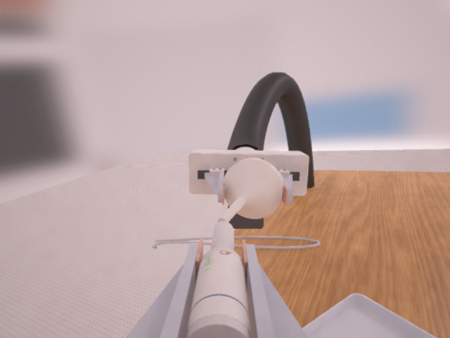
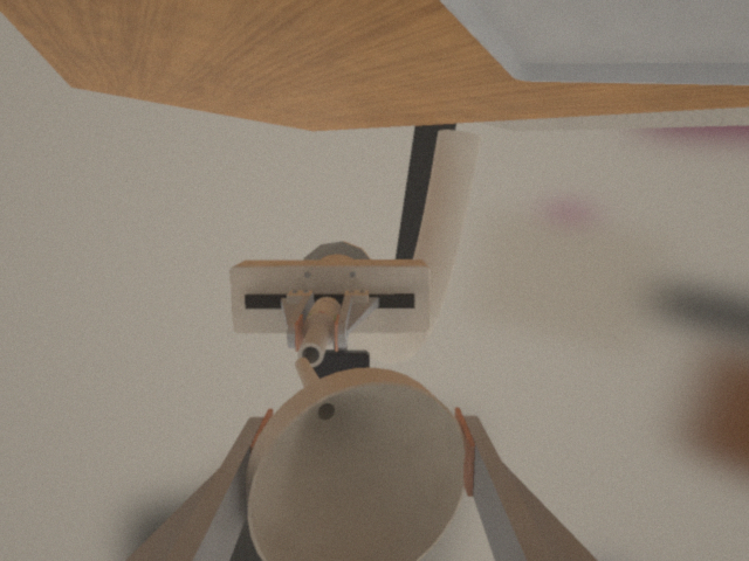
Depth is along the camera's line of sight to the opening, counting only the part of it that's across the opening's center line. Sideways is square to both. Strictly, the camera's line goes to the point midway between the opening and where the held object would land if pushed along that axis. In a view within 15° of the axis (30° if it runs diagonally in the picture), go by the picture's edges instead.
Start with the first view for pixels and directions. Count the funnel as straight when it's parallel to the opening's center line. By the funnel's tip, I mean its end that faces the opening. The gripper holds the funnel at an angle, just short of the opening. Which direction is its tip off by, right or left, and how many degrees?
Left, 19 degrees
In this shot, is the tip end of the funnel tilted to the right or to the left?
It's tilted to the left.
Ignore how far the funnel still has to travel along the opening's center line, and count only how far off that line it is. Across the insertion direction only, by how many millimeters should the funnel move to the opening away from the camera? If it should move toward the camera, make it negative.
-3 mm
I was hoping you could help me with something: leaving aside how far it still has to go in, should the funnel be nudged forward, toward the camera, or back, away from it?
forward
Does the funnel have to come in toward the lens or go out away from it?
in
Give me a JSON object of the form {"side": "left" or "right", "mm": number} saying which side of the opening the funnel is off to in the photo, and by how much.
{"side": "left", "mm": 1}
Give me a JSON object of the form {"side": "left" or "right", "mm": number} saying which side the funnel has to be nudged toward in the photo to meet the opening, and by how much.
{"side": "right", "mm": 1}
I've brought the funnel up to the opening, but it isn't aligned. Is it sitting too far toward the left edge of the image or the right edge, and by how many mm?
The left edge, 1 mm
